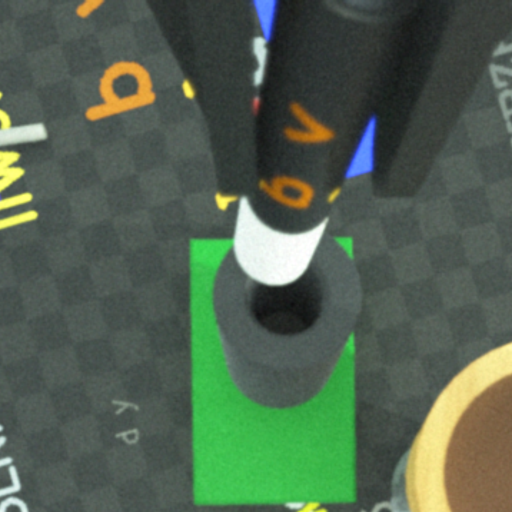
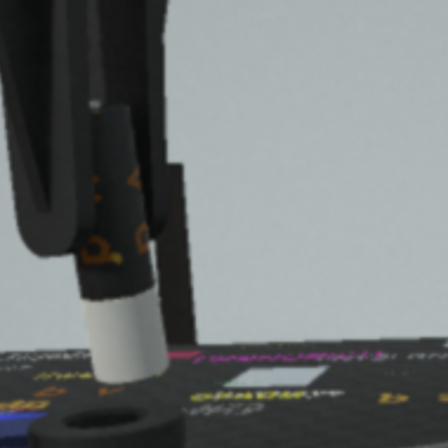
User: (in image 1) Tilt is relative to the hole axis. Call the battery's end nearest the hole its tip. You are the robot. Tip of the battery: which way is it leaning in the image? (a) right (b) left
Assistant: b
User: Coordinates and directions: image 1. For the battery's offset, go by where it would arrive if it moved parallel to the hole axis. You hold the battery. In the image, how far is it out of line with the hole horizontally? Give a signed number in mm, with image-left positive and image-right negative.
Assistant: +3.6 mm
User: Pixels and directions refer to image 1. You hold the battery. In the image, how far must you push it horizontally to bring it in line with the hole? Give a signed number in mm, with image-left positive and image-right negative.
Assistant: -3.6 mm
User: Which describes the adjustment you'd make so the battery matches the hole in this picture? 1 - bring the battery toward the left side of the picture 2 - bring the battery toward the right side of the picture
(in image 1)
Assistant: 2
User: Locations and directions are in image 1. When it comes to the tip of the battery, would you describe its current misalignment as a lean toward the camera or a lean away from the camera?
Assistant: Toward
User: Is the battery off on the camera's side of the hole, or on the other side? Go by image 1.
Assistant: the other side
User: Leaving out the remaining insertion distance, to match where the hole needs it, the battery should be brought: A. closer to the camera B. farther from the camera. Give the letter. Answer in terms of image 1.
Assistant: A
